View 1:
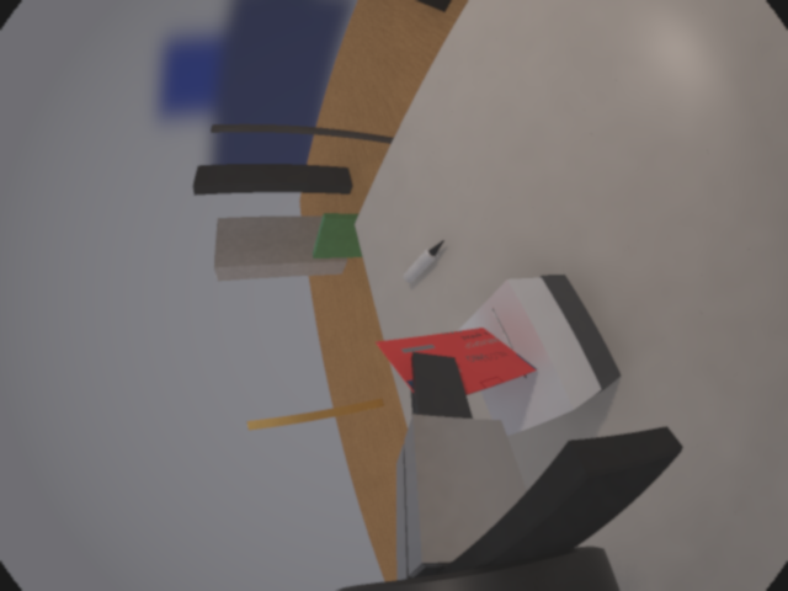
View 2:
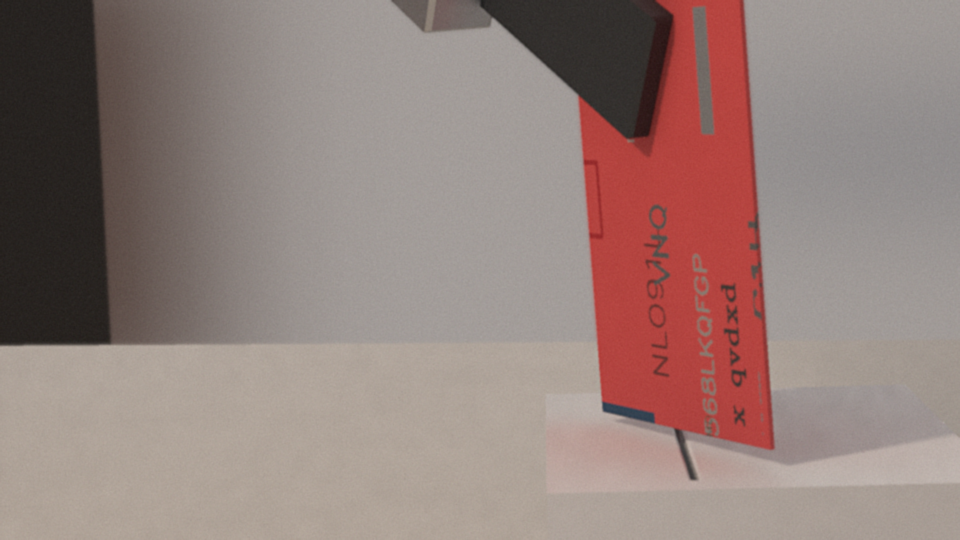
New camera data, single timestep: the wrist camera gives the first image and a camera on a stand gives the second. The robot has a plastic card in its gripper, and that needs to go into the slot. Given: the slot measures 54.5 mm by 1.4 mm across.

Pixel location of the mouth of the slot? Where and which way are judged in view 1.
(509, 342)
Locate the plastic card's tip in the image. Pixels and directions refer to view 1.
(508, 347)
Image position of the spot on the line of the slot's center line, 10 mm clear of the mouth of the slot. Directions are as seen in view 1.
(499, 344)
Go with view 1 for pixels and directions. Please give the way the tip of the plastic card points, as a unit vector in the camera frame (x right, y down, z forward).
[0.88, -0.04, 0.48]
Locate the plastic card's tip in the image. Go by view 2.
(683, 429)
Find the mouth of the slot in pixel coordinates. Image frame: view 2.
(684, 447)
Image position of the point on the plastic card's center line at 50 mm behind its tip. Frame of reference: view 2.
(663, 151)
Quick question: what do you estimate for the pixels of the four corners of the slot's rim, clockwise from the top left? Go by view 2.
(671, 420), (679, 420), (699, 478), (690, 478)
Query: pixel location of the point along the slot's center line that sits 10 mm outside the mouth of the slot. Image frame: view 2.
(683, 392)
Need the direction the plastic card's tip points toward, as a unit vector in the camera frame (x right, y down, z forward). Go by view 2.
[0.08, 0.99, 0.11]
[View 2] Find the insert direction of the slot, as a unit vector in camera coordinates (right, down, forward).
[0.03, 0.99, 0.11]
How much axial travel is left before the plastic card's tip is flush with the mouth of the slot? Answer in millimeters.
2.6 mm
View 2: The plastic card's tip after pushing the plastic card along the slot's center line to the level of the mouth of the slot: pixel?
(683, 443)
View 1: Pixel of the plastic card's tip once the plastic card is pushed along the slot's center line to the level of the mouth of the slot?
(511, 346)
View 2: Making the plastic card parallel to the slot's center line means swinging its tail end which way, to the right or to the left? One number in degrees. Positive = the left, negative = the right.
-3
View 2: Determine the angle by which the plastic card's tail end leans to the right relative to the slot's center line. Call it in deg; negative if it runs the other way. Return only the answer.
-3
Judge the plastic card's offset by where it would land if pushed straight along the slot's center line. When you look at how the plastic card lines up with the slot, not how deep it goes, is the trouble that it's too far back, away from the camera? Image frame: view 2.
Yes
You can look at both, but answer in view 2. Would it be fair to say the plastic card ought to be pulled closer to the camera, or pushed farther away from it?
pulled
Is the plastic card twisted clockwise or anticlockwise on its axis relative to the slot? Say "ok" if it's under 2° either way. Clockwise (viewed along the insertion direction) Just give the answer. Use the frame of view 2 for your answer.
anticlockwise
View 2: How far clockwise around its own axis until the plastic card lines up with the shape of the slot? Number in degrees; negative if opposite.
30
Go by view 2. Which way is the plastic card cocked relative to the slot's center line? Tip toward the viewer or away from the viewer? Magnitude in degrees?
0°
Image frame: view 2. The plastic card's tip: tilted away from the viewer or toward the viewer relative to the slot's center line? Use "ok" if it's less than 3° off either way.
ok
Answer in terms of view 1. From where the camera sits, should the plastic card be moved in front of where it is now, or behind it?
behind
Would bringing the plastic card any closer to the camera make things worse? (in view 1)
Yes
